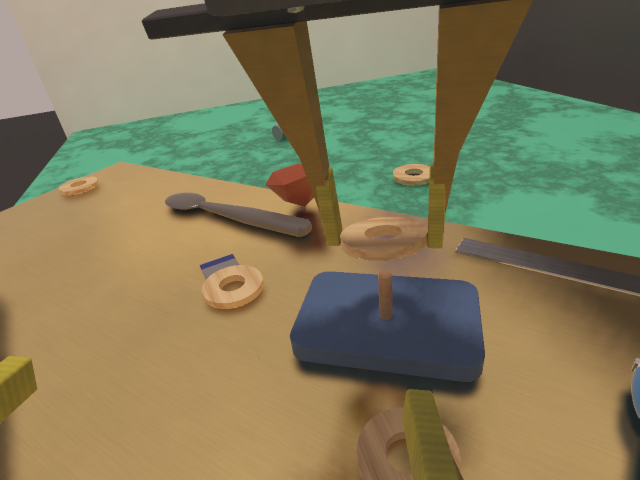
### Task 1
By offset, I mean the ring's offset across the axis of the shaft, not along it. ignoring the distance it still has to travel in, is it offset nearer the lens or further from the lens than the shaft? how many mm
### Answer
nearer the lens, 1.7 mm
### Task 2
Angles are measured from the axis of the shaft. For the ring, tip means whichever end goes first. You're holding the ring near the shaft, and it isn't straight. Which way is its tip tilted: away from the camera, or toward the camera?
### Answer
toward
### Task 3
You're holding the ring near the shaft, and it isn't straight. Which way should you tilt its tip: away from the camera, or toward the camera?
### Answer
away
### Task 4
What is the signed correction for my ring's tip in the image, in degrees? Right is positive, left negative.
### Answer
-2.8°
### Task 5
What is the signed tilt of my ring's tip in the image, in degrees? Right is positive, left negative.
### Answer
2.8°
